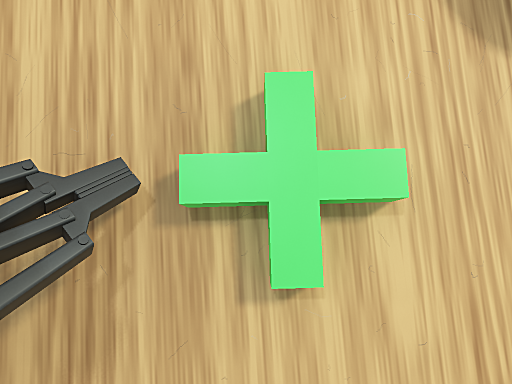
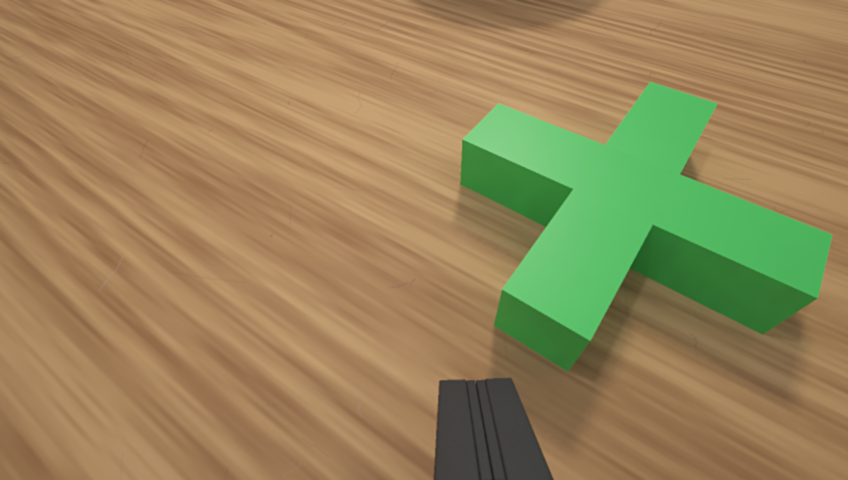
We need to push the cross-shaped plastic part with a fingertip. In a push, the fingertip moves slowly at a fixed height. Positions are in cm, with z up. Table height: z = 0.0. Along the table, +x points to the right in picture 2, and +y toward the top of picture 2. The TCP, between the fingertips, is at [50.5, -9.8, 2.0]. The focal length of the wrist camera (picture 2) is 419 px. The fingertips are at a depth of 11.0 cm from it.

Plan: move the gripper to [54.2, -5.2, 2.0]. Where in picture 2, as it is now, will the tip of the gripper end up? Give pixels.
[580, 251]

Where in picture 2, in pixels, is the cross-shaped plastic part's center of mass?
[615, 205]

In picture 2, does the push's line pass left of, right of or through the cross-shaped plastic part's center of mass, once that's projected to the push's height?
Through it

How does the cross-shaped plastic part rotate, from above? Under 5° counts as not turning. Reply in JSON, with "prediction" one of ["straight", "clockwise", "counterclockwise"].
{"prediction": "straight"}
